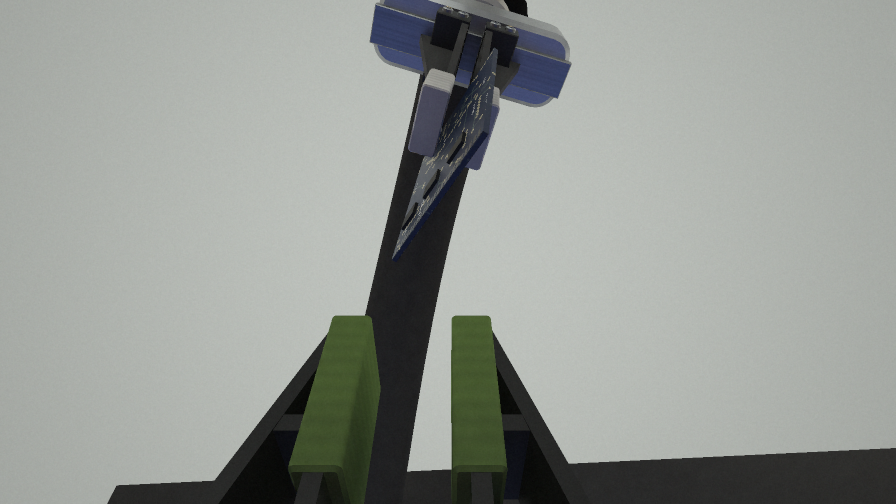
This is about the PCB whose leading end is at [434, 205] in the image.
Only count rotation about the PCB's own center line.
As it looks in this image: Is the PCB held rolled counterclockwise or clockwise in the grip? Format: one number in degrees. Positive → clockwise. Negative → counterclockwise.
16

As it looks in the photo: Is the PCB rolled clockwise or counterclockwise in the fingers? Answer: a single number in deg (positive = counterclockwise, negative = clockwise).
-16

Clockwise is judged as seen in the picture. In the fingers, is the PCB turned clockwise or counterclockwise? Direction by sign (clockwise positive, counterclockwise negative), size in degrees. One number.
16
